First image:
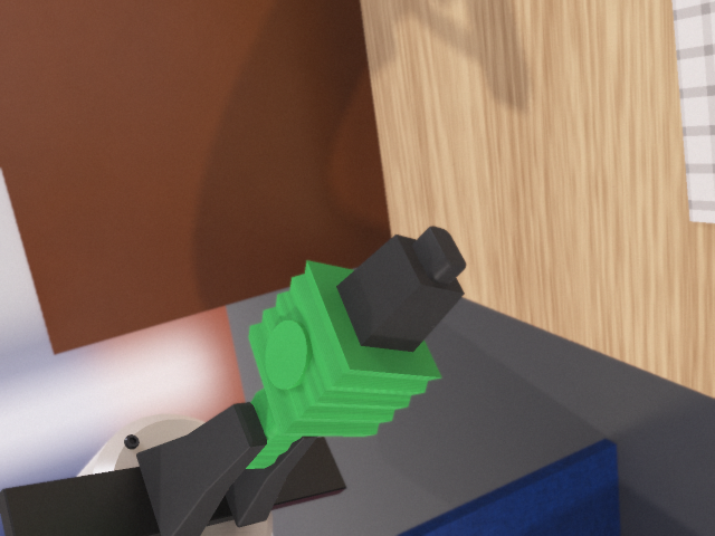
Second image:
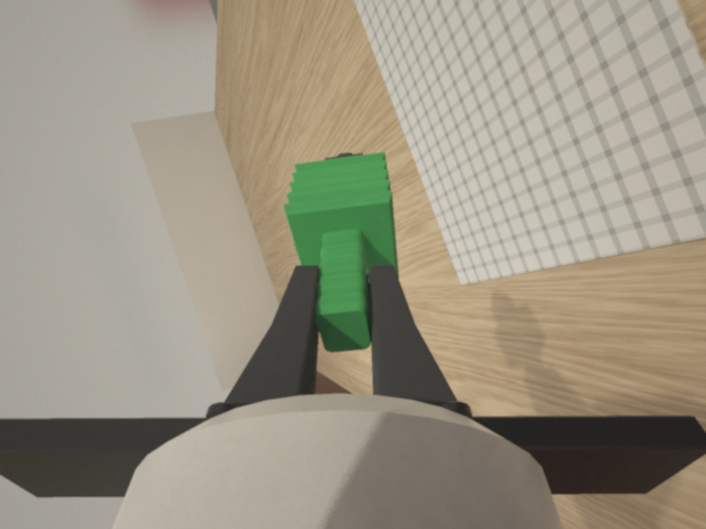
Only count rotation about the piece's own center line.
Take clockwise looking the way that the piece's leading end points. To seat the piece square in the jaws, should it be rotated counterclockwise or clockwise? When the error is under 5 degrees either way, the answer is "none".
Clockwise
